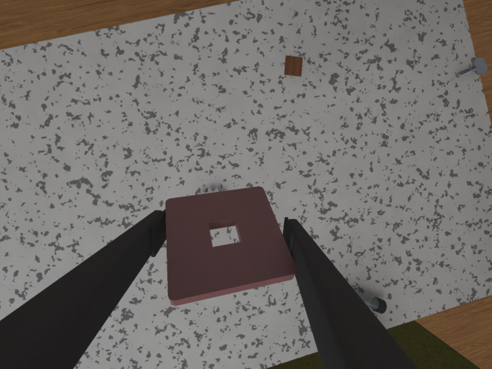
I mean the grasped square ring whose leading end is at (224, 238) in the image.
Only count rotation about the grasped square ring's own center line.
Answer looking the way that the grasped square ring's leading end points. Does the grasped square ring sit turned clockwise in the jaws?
no

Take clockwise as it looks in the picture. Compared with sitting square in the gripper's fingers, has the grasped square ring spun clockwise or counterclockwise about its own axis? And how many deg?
counterclockwise, 16°

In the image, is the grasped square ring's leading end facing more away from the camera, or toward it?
away

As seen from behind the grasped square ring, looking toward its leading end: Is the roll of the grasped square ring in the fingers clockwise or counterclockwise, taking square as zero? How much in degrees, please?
counterclockwise, 16°

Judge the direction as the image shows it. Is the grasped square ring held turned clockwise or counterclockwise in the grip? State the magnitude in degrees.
counterclockwise, 16°
